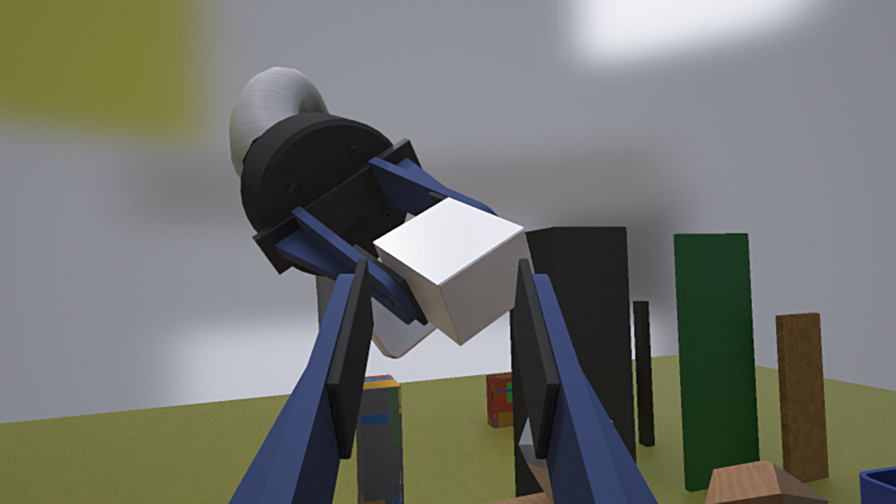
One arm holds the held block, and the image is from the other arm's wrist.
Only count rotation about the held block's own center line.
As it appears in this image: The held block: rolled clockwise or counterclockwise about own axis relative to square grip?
Clockwise
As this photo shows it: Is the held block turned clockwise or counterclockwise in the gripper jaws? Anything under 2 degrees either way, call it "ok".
Clockwise
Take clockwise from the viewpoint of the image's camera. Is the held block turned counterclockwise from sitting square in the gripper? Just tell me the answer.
No
